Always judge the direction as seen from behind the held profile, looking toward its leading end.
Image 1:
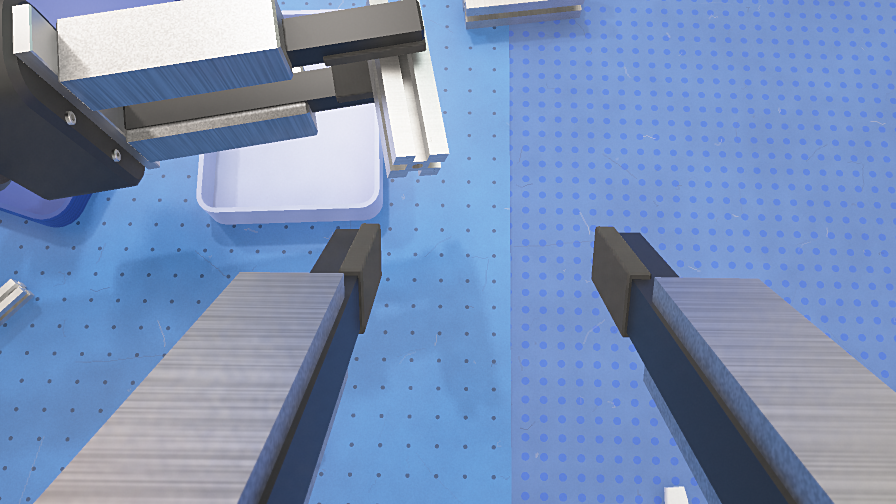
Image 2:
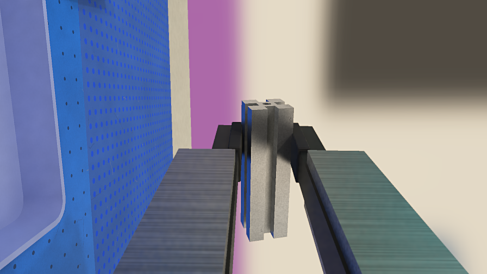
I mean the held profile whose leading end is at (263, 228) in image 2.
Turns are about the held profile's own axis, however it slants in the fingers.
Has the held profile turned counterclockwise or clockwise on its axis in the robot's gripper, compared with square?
Counterclockwise
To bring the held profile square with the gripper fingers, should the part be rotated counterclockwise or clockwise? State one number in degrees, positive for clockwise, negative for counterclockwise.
14
